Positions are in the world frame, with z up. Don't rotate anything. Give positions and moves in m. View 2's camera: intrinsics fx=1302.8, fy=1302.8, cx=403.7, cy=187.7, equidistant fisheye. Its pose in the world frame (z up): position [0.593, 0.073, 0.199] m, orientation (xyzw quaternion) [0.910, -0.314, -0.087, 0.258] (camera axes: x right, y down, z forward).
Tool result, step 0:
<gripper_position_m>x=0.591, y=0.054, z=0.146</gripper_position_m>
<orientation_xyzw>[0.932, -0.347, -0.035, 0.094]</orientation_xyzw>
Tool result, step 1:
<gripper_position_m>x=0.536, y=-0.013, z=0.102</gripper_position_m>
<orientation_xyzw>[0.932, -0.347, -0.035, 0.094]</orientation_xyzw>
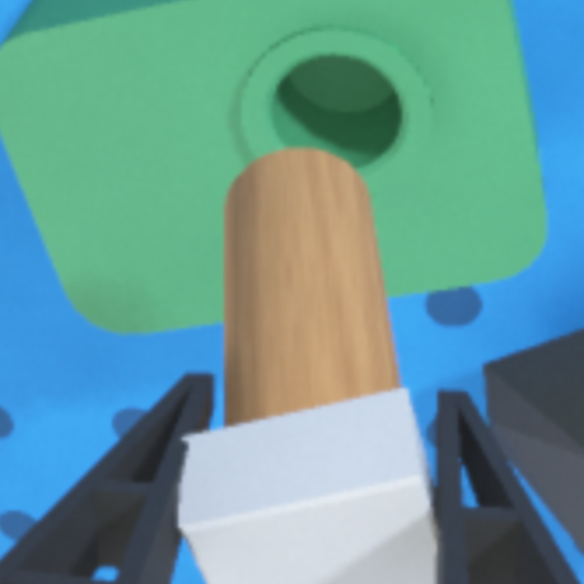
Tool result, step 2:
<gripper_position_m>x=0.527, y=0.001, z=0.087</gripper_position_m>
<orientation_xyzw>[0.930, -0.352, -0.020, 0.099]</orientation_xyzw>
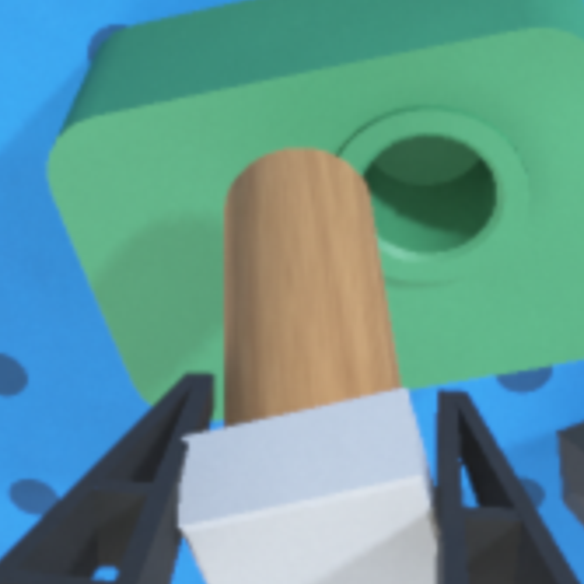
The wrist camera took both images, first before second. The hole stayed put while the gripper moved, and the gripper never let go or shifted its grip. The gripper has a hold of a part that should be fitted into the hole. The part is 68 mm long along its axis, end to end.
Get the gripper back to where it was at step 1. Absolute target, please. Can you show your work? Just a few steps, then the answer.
Now at x=0.527, y=0.001, z=0.087
Move by x=0.009, y=-0.014, z=0.015
x: 0.527 + 0.009 = 0.536
y: 0.001 - 0.014 = -0.013
z: 0.087 + 0.015 = 0.102
Final answer: x=0.536, y=-0.013, z=0.102
